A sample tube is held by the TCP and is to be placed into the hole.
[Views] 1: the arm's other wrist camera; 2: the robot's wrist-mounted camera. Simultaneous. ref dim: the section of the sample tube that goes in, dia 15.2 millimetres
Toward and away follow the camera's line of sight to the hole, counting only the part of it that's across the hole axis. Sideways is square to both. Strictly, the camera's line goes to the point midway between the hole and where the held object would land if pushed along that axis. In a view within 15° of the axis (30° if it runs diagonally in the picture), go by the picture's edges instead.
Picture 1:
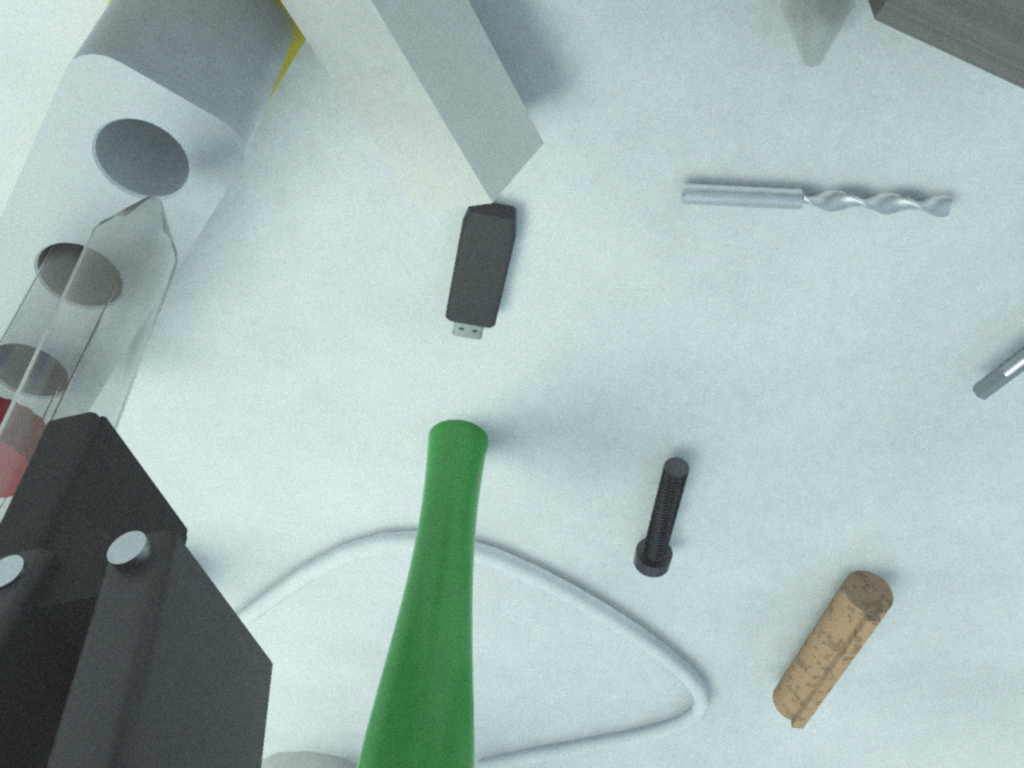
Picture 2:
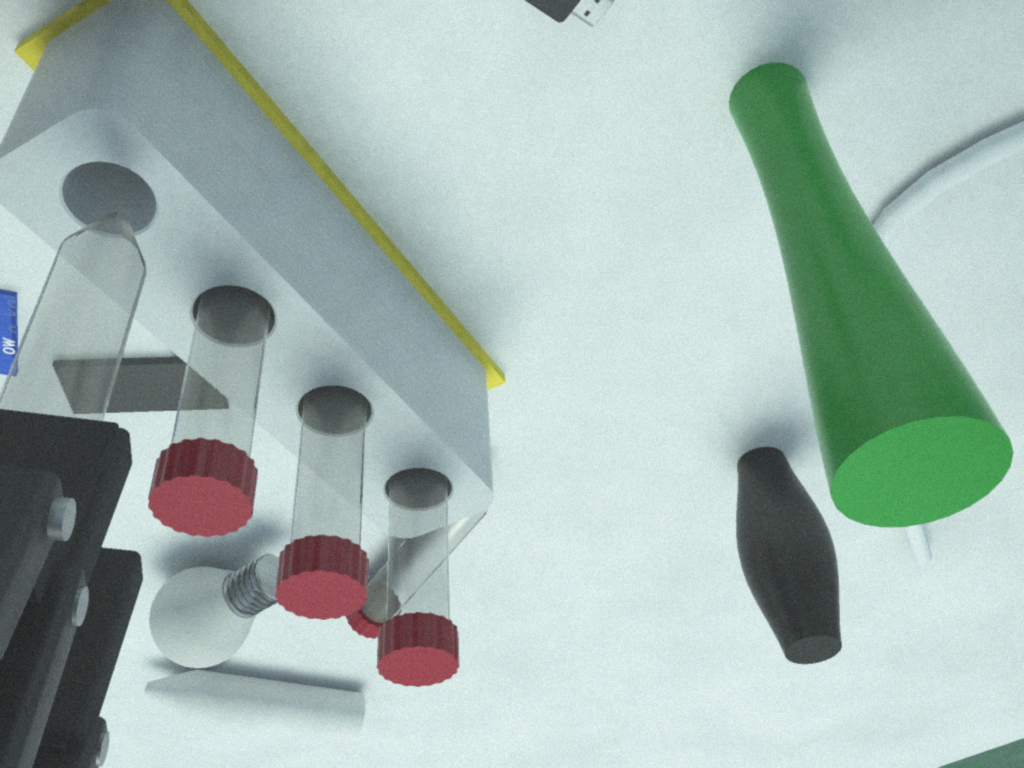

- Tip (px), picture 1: (153, 204)
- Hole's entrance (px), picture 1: (141, 160)
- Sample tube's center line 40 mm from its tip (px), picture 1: (90, 355)
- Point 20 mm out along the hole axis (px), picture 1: (107, 226)
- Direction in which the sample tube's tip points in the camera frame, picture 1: [0.01, -0.72, 0.70]
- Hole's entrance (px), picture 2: (109, 200)
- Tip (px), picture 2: (117, 220)
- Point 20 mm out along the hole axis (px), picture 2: (87, 268)
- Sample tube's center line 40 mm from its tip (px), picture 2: (67, 365)
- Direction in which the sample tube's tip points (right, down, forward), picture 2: [-0.06, -0.69, 0.72]
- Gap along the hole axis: 9.9 mm
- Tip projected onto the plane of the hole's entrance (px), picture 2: (127, 187)
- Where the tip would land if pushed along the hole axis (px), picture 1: (168, 172)
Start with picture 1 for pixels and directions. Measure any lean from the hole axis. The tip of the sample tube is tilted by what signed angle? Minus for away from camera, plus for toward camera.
-2.5°
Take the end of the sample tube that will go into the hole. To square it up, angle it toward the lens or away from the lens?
Toward the lens
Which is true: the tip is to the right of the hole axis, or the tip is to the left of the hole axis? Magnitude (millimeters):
Right, 5.2 mm
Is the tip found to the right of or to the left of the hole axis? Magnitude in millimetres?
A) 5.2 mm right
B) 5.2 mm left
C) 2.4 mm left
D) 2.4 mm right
A
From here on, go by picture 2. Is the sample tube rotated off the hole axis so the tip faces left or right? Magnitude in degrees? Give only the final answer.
Right, 1.2°
